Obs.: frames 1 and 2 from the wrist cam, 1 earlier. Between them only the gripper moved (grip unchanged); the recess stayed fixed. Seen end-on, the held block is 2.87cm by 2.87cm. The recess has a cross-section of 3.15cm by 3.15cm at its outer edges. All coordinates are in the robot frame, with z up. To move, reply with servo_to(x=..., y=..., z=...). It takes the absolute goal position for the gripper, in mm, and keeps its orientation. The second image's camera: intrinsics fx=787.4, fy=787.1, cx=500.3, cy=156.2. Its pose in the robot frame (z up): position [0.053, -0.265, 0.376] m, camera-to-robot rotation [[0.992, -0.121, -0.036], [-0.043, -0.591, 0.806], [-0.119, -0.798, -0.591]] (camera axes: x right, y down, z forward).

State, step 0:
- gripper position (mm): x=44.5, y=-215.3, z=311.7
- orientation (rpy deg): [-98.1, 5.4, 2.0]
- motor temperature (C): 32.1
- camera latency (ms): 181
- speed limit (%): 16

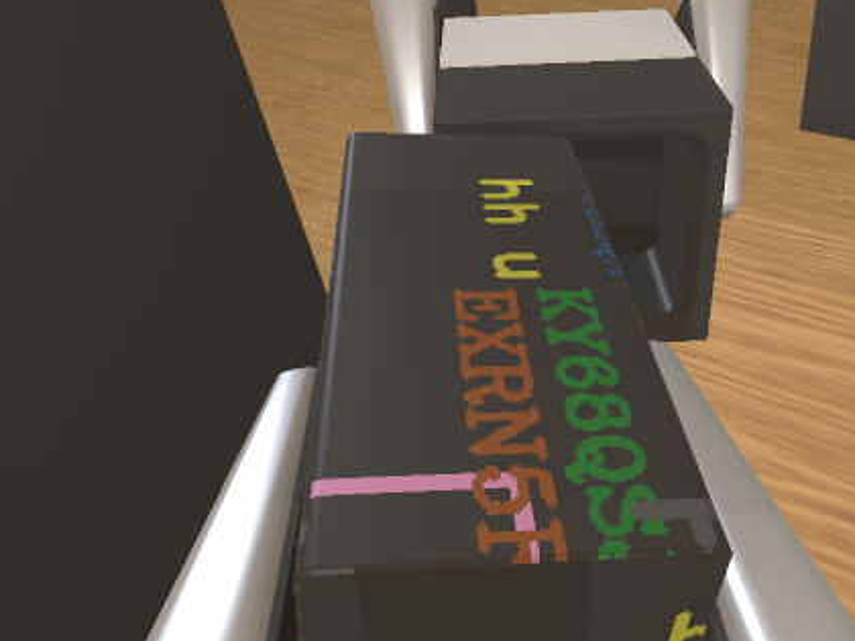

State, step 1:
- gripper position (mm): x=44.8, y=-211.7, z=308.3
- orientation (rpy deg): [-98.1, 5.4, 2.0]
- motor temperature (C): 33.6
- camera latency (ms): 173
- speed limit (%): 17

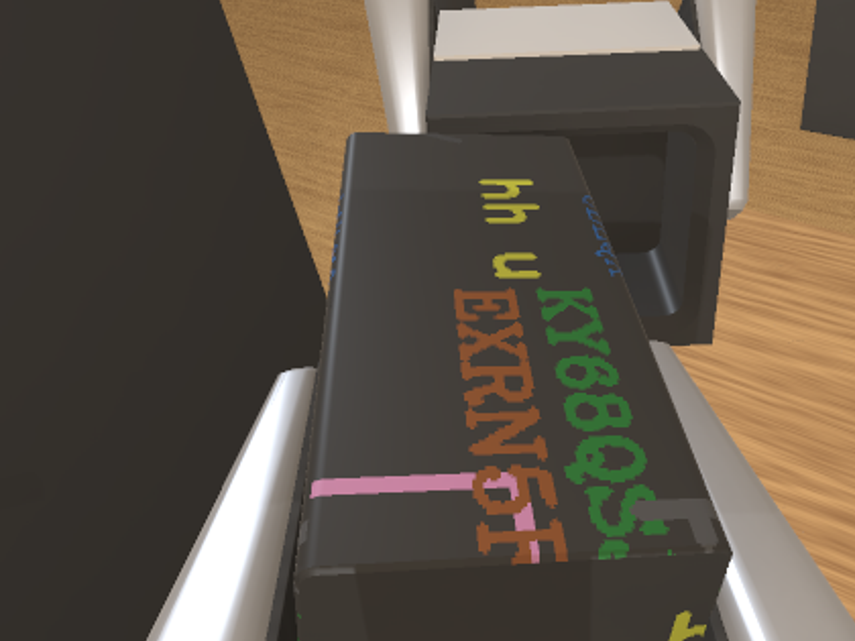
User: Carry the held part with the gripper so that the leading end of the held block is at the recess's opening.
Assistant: servo_to(x=61.9, y=-210.5, z=301.7)

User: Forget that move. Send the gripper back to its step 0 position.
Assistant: servo_to(x=44.5, y=-215.3, z=311.7)
